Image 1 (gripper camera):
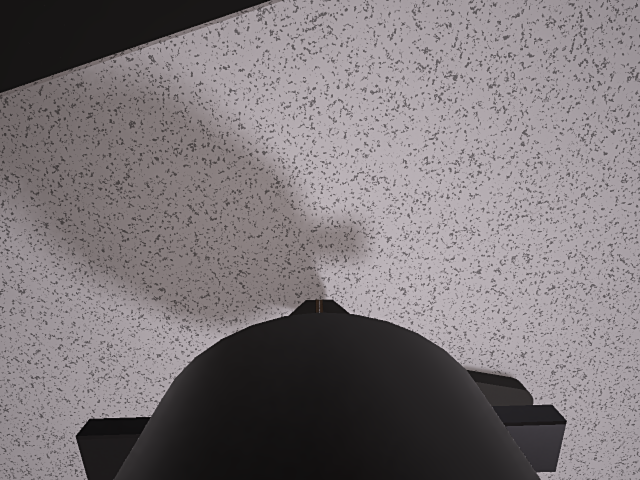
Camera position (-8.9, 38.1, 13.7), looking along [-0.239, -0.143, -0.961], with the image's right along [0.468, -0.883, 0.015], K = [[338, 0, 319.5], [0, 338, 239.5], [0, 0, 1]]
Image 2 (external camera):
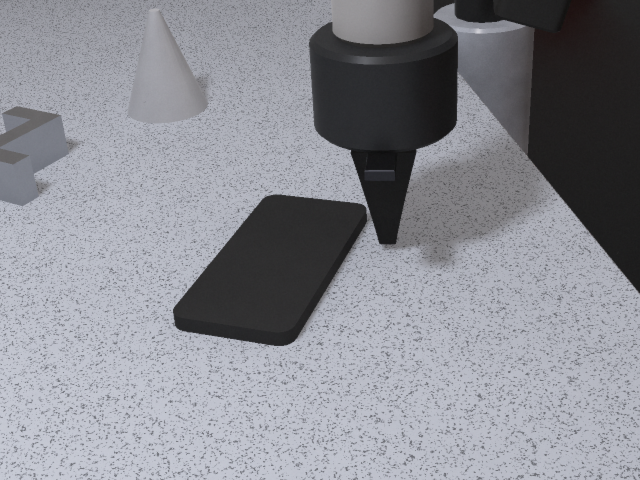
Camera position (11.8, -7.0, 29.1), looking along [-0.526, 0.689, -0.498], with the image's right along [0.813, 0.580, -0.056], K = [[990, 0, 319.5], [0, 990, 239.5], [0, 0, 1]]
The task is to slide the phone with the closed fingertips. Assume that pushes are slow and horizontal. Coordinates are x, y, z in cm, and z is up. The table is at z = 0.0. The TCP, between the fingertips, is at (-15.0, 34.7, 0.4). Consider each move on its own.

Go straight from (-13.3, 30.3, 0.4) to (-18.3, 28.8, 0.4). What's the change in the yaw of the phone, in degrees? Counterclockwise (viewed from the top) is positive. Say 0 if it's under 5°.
-8

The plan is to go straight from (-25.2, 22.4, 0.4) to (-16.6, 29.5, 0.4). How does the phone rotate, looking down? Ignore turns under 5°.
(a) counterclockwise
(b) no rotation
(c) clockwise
a

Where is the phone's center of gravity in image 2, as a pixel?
(277, 261)
